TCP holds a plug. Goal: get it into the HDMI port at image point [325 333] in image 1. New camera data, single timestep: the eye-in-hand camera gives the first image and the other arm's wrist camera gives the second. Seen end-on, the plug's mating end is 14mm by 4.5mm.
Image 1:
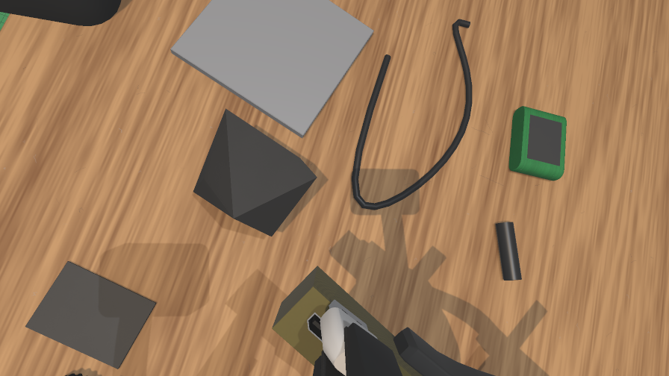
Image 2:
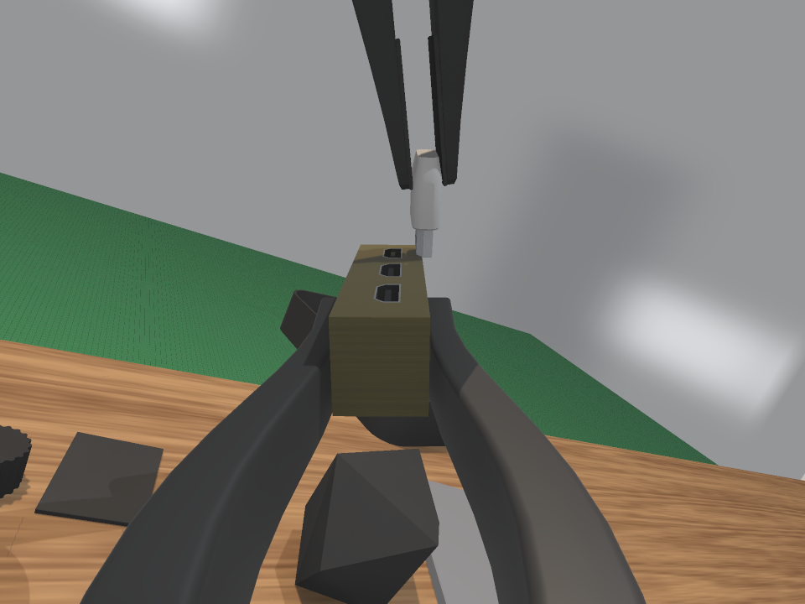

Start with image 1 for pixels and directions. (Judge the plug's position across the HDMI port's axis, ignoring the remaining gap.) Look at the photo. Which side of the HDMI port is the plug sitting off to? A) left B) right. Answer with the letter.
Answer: B
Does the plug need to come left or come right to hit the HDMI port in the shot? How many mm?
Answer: Left, 6.3 mm
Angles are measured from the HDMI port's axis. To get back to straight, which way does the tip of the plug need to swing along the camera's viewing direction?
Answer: Away from the camera
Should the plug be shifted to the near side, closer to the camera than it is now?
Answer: No
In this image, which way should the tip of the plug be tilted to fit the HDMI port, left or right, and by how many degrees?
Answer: Right, 6.7 degrees
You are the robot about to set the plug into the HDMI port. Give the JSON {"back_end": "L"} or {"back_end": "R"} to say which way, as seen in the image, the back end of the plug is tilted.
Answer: {"back_end": "R"}
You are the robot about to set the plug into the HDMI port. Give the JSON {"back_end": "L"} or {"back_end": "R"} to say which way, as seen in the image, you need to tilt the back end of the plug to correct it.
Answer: {"back_end": "L"}
